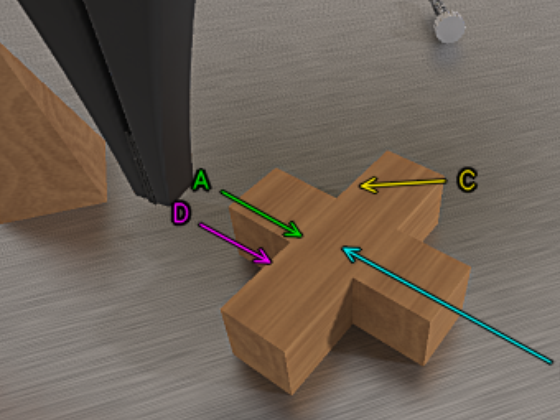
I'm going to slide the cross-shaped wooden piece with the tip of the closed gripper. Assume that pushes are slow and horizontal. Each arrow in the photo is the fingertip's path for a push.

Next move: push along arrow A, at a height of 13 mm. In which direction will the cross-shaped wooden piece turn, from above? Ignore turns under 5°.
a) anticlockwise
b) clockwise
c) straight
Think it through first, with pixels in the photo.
The push goes from (222, 191) to (299, 235).
In the photo, it goes mostly right.
The center of mass is at (344, 260).
The push's line passes through the center of mass.
Pushing right, through the center of mass, slides it with almost no turn.
Answer: c
